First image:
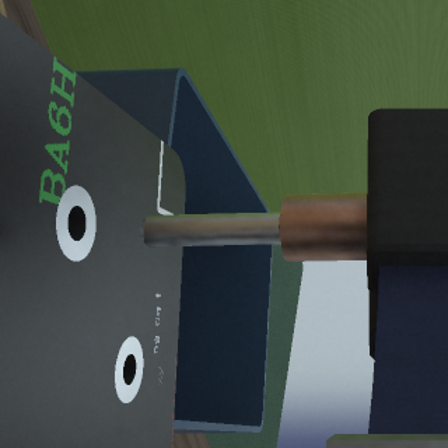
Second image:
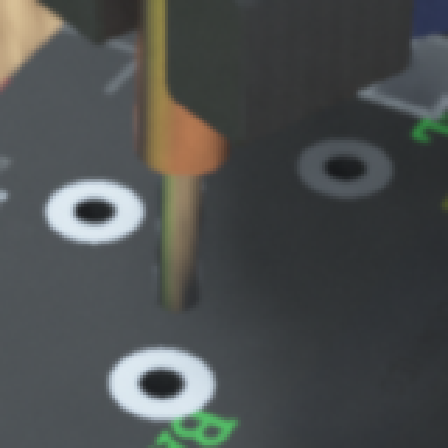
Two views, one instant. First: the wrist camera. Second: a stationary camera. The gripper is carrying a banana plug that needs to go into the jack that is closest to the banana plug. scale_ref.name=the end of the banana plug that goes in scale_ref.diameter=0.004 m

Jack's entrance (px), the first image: (76, 223)
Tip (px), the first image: (145, 231)
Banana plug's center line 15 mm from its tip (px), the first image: (263, 228)
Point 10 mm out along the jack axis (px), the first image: (153, 221)
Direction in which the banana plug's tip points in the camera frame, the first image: [-1.00, 0.03, 0.04]
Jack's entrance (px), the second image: (161, 383)
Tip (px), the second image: (176, 302)
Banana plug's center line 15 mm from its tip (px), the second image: (181, 173)
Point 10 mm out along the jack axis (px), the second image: (163, 302)
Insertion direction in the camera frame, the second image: [0.02, 0.75, 0.67]
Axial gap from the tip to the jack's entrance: 9.3 mm
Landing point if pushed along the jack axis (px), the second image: (174, 377)
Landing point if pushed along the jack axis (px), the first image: (73, 232)
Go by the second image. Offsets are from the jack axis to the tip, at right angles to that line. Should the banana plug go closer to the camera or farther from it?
Closer
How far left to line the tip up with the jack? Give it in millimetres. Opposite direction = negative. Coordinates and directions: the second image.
1.2
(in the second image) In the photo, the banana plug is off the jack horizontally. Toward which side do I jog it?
The left side
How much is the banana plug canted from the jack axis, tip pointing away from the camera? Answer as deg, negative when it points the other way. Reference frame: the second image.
0
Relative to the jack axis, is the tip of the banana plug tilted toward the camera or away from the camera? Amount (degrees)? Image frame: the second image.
0°
